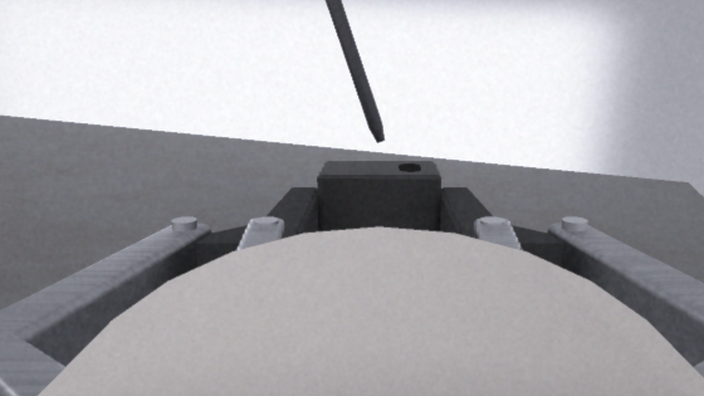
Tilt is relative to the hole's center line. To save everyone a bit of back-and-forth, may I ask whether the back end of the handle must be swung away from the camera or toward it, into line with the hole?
Toward

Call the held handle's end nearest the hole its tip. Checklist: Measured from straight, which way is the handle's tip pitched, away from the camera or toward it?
The tip is pitched 3.4° toward the camera.

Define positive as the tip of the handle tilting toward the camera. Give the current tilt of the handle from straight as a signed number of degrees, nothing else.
3.4

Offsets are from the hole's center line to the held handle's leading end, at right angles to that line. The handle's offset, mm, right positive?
-7 mm

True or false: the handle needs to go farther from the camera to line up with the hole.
False

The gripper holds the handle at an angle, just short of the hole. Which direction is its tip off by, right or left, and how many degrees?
Right, 18.8 degrees
